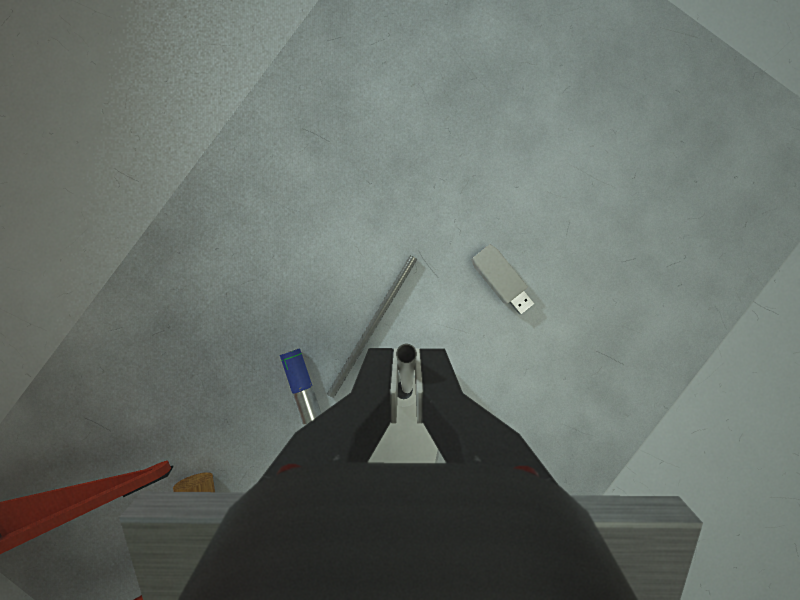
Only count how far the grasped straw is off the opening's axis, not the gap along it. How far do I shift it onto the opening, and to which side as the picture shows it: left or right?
2 mm to the left
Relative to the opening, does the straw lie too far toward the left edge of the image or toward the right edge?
It lies too far toward the right edge.
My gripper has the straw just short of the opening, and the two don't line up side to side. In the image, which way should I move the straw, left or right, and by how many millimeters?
Left, 2 mm
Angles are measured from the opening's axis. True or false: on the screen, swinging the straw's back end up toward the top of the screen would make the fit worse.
True
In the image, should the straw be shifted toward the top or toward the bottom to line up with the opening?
Toward the bottom
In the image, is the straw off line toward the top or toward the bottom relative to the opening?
Toward the top
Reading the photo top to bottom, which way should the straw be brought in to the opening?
Toward the bottom
